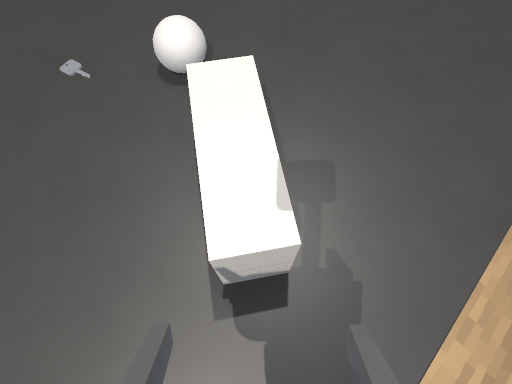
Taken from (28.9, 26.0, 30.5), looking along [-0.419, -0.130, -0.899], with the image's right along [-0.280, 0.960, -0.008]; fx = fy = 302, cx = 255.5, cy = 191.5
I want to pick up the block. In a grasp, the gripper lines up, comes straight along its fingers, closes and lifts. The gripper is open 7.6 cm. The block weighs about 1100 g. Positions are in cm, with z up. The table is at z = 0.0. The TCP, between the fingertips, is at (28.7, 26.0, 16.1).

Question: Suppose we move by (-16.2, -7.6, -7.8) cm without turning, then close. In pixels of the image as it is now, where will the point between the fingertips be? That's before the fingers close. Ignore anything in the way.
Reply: (227, 123)

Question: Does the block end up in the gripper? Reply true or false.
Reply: false

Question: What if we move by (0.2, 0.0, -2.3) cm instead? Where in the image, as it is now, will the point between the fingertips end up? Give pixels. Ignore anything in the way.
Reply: (257, 338)

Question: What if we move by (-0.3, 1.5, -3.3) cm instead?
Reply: (287, 337)

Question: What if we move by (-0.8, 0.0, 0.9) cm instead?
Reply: (264, 312)

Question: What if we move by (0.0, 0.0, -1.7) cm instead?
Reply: (258, 334)

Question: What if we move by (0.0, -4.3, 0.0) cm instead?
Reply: (166, 303)

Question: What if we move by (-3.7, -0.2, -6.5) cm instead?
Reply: (271, 276)

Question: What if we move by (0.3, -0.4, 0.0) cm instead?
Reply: (247, 338)

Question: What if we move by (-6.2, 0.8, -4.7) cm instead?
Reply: (296, 237)
